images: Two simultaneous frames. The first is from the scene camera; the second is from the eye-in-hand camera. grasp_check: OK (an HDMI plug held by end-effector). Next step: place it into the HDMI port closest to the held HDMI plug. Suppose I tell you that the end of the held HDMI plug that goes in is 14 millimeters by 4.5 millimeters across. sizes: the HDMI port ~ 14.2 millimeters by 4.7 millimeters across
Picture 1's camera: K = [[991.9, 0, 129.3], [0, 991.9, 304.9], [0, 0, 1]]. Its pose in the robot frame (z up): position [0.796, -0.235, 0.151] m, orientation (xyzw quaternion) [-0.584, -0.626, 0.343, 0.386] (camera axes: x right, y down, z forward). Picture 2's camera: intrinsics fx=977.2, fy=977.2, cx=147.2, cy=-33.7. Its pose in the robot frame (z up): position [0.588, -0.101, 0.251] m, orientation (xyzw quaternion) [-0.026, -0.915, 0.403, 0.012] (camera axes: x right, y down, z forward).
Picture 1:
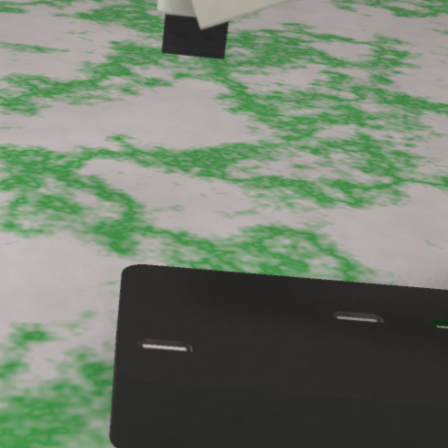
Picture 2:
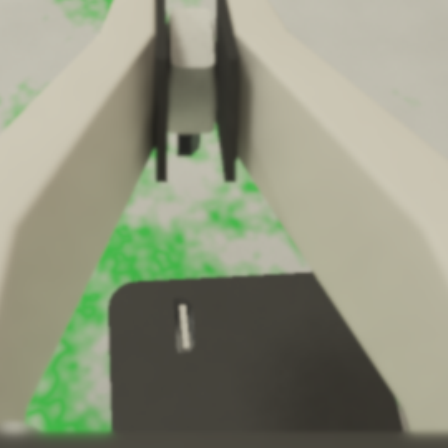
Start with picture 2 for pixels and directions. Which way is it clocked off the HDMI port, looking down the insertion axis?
Clockwise

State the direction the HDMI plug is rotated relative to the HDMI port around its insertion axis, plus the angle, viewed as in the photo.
clockwise, 3.3°

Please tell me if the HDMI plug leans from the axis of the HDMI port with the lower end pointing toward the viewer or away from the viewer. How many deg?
0.0°

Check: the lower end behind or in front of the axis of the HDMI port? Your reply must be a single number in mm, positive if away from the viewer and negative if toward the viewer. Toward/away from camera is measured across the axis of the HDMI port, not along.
1.1
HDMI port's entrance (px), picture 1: (164, 344)
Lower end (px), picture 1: (192, 54)
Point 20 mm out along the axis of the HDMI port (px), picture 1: (172, 276)
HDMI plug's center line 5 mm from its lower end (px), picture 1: (195, 31)
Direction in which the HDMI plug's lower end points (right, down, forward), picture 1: [-0.08, 0.88, 0.47]
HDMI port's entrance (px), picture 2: (184, 324)
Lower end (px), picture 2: (187, 128)
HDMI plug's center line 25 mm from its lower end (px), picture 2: (191, 40)
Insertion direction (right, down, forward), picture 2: [0.00, 0.74, 0.68]
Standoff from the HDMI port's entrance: 76.0 mm
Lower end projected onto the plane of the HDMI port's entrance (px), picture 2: (179, 319)
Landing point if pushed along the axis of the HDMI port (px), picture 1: (159, 346)
